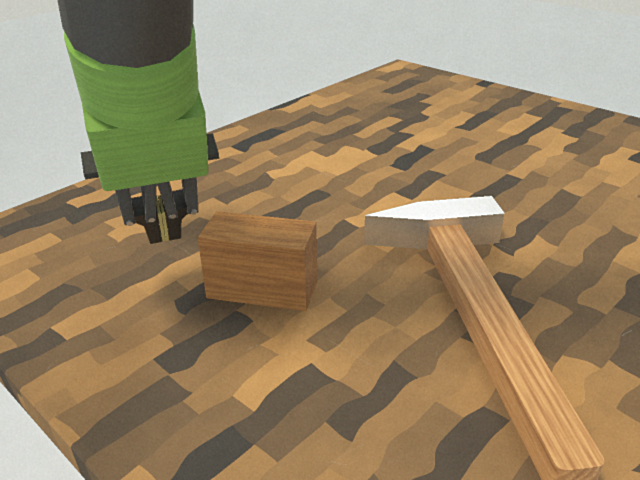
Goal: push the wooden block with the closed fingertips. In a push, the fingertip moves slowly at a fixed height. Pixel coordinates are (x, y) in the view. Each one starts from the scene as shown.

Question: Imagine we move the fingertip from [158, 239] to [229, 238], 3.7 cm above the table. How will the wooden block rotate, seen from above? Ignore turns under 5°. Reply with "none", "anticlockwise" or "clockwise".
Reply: clockwise

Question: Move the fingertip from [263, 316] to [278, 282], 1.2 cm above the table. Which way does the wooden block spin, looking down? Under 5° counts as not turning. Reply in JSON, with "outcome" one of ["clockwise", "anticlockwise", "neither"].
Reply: {"outcome": "anticlockwise"}

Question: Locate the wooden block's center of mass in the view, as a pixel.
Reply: [260, 260]
